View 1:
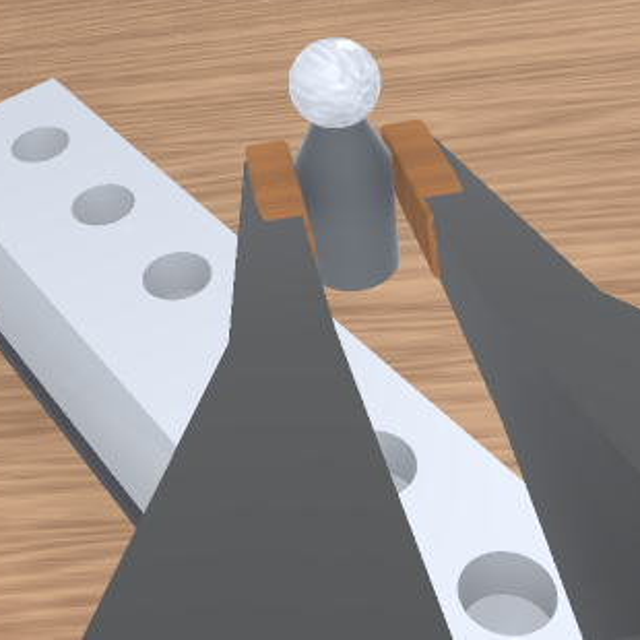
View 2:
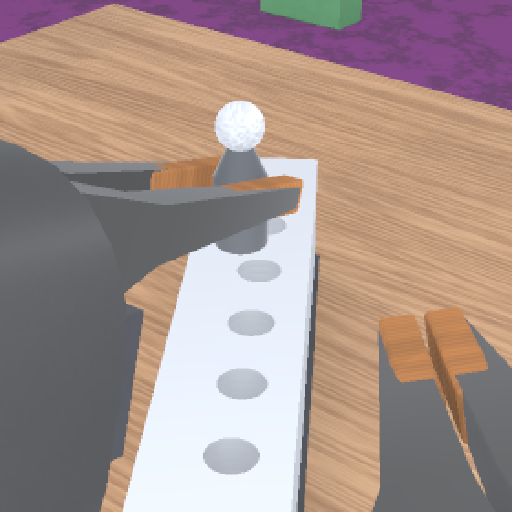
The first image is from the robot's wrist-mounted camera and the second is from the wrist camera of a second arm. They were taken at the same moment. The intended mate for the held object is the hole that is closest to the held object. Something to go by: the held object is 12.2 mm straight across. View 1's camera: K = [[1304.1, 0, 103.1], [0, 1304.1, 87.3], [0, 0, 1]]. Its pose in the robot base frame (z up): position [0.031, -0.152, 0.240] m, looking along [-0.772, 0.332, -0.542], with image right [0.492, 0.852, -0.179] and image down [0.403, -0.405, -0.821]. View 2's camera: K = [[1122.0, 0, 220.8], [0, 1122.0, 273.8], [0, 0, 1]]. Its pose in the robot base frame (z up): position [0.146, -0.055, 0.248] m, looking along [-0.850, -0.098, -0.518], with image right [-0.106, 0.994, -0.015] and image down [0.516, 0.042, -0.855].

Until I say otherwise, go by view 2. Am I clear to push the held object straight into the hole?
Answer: Yes. It's lined up and straight, so guide it straight in.

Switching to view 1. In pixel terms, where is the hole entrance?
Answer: [373, 463]

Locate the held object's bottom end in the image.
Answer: [352, 262]

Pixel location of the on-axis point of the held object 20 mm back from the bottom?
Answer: [340, 141]

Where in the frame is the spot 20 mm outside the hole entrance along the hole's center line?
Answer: [363, 369]

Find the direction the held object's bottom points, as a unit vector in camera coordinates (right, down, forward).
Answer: [0.18, 0.82, 0.55]

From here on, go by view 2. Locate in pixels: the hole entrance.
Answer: [242, 383]

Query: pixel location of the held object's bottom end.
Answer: [241, 242]

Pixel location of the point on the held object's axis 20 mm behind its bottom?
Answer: [240, 163]

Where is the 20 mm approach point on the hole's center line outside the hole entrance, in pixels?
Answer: [241, 316]

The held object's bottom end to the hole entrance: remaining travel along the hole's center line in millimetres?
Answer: 40 mm

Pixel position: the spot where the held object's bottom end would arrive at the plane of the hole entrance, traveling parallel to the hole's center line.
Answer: [241, 383]

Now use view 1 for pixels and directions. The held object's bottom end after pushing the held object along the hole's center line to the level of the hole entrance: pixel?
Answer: [372, 463]
